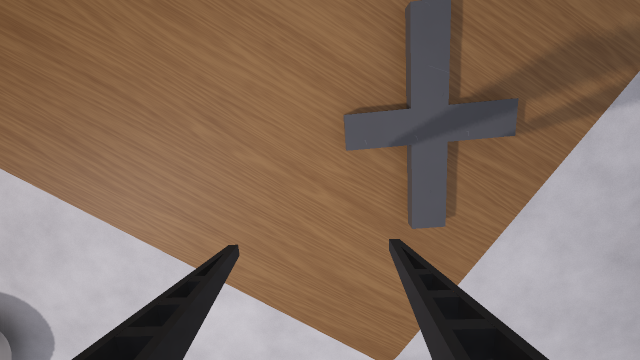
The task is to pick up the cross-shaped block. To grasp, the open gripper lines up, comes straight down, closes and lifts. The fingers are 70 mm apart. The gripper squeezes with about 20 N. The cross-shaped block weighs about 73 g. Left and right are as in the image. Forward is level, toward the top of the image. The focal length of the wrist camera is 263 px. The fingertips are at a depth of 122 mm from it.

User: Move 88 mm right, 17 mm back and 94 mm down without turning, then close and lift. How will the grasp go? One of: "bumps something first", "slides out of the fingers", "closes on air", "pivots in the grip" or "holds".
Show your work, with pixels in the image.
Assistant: Open fingertips: (383, 212) and (470, 209)
Their height above the table: 6 mm
Way in: clear.
The fingers overlap it by 6 mm from their tips.
Width at the pads: 26 mm
Once gripped, the pads press on it head-on.
Weight: about 73 g
Center of mass: (426, 124), 69 mm horizontally from the middle of where it's gripped
The pads can hold that.
Answer: holds

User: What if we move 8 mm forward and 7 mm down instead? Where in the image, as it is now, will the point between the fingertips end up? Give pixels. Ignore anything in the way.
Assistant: (313, 224)

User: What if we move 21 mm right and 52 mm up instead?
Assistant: (379, 345)

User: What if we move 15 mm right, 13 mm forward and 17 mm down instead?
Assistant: (344, 208)

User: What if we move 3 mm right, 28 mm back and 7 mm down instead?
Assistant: (320, 289)

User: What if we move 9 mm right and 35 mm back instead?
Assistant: (331, 311)

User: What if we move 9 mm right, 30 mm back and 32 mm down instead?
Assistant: (330, 265)

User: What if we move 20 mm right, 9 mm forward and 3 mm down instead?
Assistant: (355, 227)

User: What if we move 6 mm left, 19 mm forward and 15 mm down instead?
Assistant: (303, 198)
